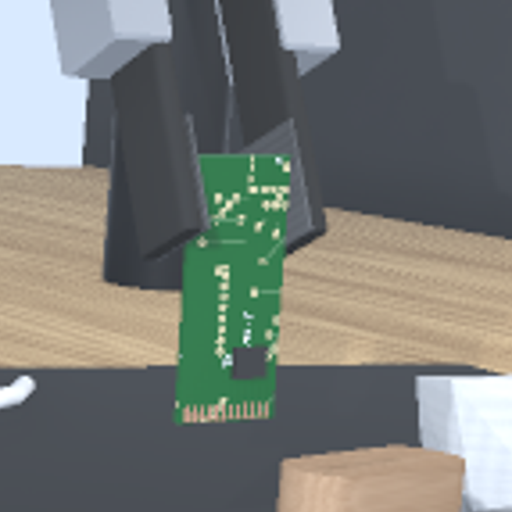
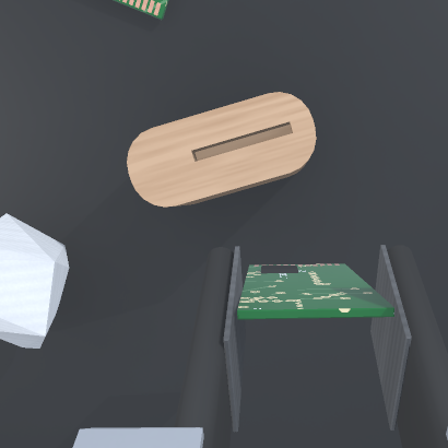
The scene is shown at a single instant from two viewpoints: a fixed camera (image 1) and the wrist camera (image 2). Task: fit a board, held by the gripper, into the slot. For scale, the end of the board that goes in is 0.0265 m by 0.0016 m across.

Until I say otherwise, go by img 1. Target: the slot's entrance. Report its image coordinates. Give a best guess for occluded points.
(360, 464)
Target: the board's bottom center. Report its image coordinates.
(223, 420)
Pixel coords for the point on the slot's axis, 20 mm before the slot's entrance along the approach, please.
(369, 375)
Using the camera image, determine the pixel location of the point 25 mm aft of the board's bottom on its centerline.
(230, 313)
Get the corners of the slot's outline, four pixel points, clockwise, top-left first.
(315, 468), (393, 457), (404, 460), (326, 470)
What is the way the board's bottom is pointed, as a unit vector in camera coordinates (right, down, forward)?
[-0.05, 0.97, 0.22]
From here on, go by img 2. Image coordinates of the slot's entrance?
(241, 141)
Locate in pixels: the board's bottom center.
(297, 267)
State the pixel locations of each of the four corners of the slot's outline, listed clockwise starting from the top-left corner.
(191, 150), (289, 121), (292, 133), (194, 161)
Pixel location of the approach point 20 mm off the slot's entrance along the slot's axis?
(235, 133)
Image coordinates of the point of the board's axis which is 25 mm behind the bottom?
(302, 280)
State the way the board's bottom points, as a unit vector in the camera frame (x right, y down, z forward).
[-0.03, -0.20, 0.98]
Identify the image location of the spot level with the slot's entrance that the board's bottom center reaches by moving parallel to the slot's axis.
(296, 265)
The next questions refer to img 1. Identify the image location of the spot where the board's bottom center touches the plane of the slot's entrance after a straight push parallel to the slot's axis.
(222, 436)
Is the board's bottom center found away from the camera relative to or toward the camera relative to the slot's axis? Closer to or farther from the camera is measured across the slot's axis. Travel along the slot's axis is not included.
away
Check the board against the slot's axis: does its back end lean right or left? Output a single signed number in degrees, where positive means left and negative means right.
+1
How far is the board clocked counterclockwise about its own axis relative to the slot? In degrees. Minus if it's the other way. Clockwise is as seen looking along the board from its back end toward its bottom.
-15
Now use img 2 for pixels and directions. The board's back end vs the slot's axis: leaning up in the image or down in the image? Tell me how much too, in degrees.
0 degrees
